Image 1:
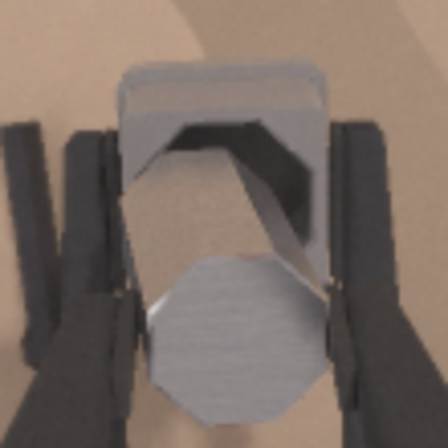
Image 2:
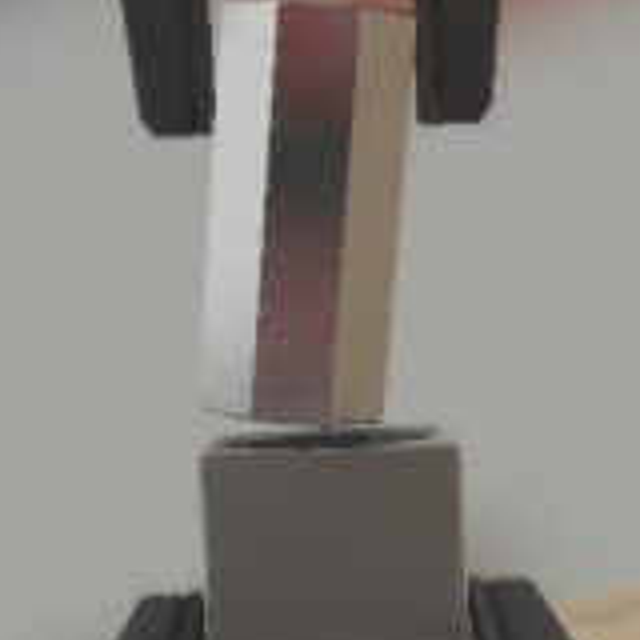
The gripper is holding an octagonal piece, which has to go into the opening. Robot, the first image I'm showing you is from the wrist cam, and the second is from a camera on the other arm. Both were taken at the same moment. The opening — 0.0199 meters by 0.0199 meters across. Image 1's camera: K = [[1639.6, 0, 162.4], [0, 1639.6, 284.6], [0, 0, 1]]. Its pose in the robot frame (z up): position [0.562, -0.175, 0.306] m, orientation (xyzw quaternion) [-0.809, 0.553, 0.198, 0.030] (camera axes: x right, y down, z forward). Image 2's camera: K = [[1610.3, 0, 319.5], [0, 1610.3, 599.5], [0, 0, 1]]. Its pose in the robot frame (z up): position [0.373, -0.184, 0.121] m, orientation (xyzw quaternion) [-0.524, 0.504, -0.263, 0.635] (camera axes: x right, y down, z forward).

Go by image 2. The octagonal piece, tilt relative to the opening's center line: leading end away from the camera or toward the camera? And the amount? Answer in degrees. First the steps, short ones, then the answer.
If it were straight, the octagonal piece would be seen about 86° from end-on
It's seen about 82° from end-on
Its rear end leans 86 - 82 = 4° toward the camera, so its leading end points away from the camera
Final answer: away, 4°

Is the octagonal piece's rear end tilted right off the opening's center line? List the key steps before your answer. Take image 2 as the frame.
Leading end at [291, 411]
30 mm back along its center line: [314, 83]
If it were straight, that would be at [275, 85]
The difference has a component of 39.4 px right
At about 10.93 px/mm, that's 39.4 / 10.93 = 3.6 mm
Its rear end leans asin(3.6 / 30) = 7° that way, so its leading end points left
Final answer: yes

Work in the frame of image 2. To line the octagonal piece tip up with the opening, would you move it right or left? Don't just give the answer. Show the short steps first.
Leading end at [291, 411], opening at [328, 437]
Gap along the axis ≈ 2.7 mm
Pushed straight in, it lands at [292, 439]
Its miss has a component of 36.2 px left
Scale that way ≈ 10.4 px/mm
Offset = 36.2 / 10.4 = 3.5 mm
Final answer: right
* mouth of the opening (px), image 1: [225, 209]
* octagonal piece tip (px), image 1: [195, 221]
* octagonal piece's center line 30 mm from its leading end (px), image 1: [231, 318]
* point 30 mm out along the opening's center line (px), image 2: [314, 114]
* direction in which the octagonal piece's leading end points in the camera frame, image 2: [-0.08, 0.96, 0.25]
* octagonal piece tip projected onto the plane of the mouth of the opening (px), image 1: [196, 215]
